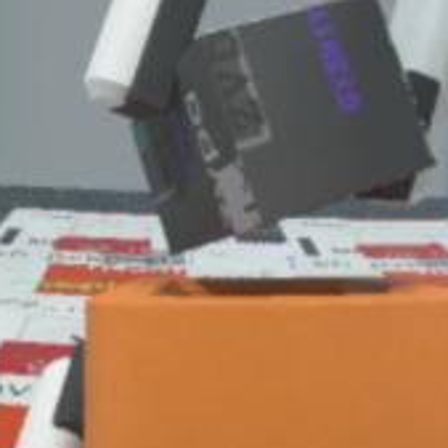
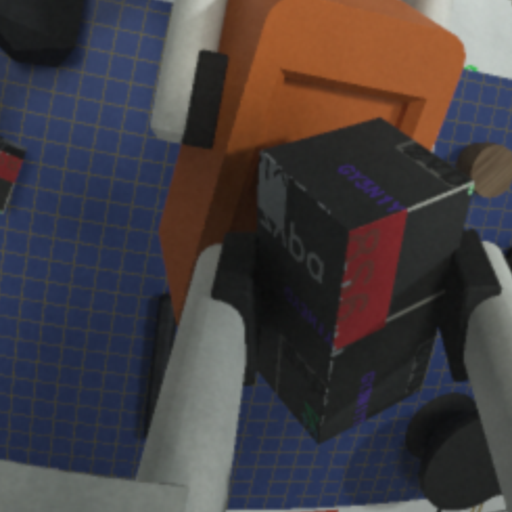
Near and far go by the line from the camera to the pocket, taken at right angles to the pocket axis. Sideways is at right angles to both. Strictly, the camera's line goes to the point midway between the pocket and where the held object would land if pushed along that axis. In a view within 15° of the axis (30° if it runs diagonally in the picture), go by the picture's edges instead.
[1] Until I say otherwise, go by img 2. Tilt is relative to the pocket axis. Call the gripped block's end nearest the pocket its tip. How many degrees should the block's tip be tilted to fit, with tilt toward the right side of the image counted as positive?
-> 14°
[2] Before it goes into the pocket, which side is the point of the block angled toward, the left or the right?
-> It's angled toward the left.
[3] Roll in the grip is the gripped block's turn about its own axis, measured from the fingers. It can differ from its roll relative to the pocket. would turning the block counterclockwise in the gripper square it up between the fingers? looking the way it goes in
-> yes
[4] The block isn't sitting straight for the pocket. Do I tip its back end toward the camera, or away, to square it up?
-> Toward
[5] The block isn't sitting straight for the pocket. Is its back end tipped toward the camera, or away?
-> Away
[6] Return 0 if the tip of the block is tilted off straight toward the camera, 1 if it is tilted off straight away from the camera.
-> 0
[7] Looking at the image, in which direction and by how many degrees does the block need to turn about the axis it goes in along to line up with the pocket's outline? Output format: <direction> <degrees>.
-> clockwise 16
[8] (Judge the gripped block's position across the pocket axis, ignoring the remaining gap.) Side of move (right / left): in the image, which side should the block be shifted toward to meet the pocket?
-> Right
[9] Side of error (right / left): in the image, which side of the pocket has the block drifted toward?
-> Left
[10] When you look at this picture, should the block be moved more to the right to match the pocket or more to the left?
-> right
